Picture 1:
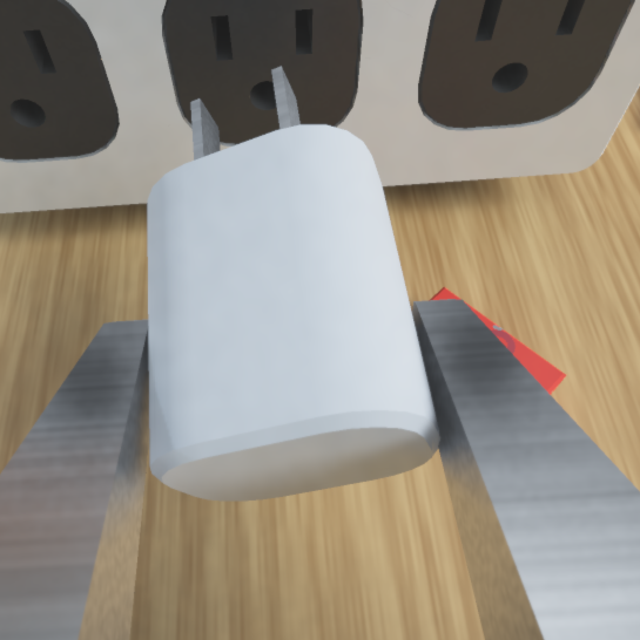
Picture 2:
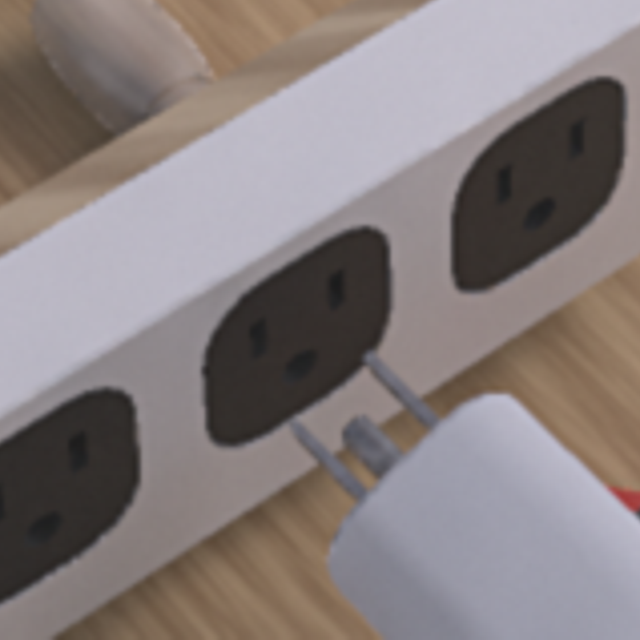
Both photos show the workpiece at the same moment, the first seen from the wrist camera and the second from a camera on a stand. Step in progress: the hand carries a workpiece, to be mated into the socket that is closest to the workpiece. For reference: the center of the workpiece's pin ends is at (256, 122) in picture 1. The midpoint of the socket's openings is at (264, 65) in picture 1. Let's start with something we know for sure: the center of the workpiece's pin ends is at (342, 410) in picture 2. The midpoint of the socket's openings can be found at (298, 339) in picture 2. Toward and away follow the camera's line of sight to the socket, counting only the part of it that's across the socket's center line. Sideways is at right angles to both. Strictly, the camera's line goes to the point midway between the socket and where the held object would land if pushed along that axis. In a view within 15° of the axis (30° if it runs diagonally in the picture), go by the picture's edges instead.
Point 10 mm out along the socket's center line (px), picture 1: (267, 106)
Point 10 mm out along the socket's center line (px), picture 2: (346, 388)
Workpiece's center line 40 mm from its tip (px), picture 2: (555, 625)
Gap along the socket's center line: 11.6 mm
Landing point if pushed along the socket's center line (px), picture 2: (287, 353)
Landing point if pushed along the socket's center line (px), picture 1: (254, 74)
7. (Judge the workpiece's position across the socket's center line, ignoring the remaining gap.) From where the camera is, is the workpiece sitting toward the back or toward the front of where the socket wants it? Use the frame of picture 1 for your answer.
back
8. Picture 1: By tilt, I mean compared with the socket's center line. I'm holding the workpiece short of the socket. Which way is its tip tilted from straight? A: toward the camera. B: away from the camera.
A
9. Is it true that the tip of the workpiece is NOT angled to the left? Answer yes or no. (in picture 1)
no
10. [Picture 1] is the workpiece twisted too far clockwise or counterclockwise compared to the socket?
counterclockwise
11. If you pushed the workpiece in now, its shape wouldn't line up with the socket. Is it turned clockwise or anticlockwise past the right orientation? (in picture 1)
It's turned anticlockwise past it.
